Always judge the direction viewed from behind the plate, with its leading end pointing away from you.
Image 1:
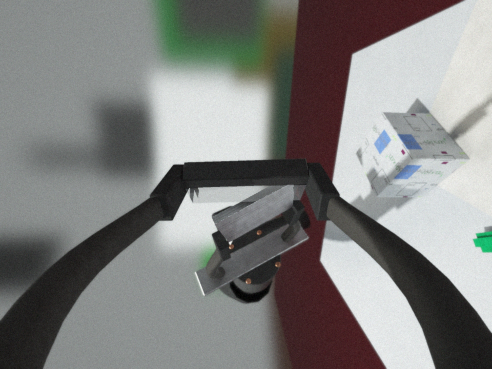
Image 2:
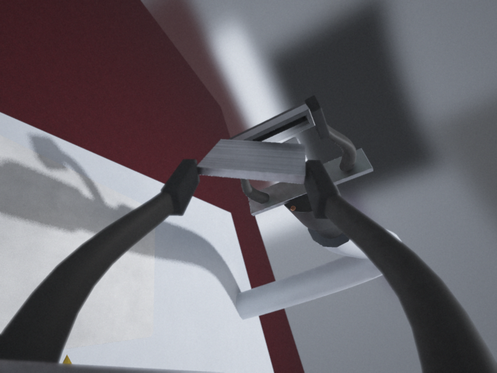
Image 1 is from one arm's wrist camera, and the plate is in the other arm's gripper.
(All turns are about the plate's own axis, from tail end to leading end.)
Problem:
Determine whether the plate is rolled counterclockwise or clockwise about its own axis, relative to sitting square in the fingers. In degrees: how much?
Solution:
0 degrees

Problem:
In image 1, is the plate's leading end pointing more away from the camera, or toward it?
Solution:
toward
